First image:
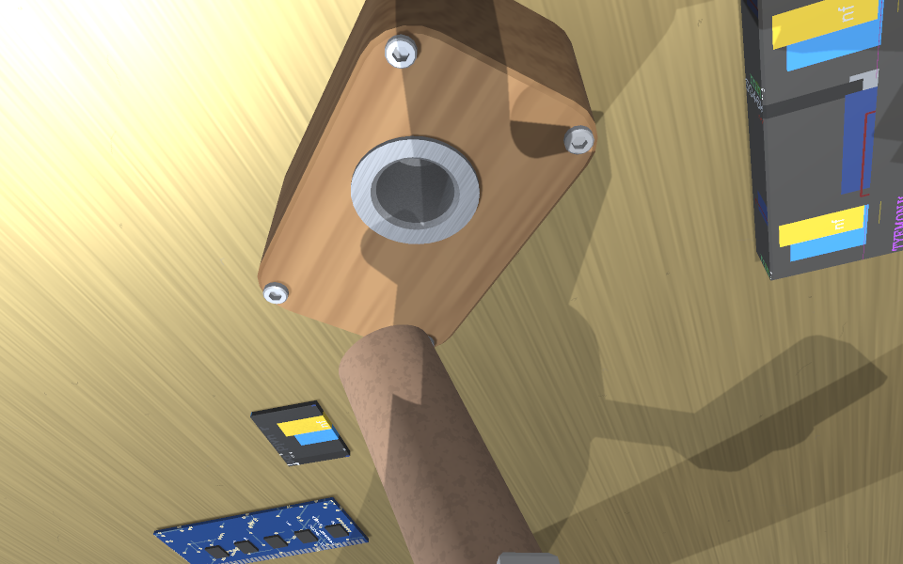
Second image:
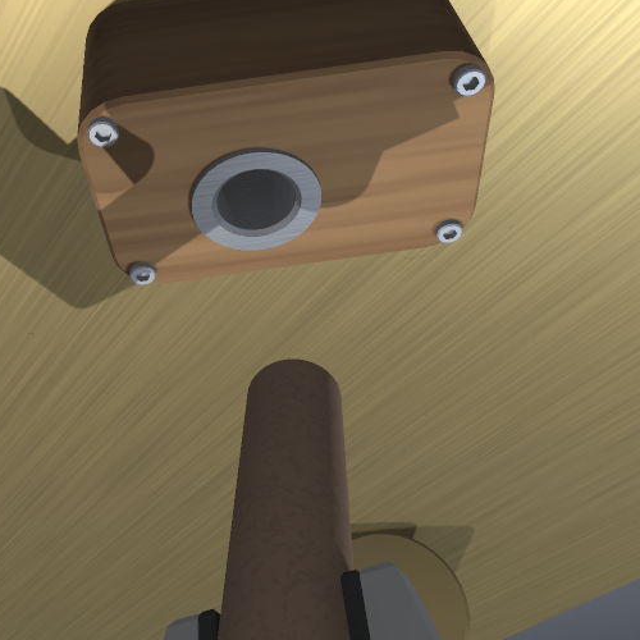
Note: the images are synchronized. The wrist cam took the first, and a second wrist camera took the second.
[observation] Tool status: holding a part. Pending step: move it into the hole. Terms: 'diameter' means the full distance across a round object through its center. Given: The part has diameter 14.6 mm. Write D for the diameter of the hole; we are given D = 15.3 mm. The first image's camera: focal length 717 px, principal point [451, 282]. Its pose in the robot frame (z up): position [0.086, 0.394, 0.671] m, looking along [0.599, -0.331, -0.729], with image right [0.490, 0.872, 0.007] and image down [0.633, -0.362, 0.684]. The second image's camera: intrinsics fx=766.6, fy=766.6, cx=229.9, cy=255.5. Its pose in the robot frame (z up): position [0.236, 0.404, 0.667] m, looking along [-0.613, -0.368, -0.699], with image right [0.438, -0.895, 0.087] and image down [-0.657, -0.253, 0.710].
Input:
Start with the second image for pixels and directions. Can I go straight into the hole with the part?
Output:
No. Swing the part's back end 7° to the right and 23° further from the camera, pivoting on its tip. Move the part 0.7 mm to the left and 3.2 mm nearer to the camera. Then push it straight in.
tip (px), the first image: [385, 358]
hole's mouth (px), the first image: [415, 195]
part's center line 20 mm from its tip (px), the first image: [436, 470]
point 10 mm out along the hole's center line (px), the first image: [413, 227]
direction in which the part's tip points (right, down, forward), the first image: [-0.40, -0.67, 0.62]
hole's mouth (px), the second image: [256, 204]
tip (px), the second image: [294, 399]
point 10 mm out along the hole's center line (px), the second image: [262, 240]
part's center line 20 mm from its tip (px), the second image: [291, 487]
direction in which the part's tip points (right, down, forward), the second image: [0.09, -0.41, 0.91]
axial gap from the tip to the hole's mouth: 42.3 mm
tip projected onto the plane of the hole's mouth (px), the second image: [262, 215]
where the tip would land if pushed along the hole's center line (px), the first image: [398, 191]
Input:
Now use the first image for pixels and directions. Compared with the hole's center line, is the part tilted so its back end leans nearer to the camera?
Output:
no
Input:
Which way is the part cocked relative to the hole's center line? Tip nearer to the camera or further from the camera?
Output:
nearer
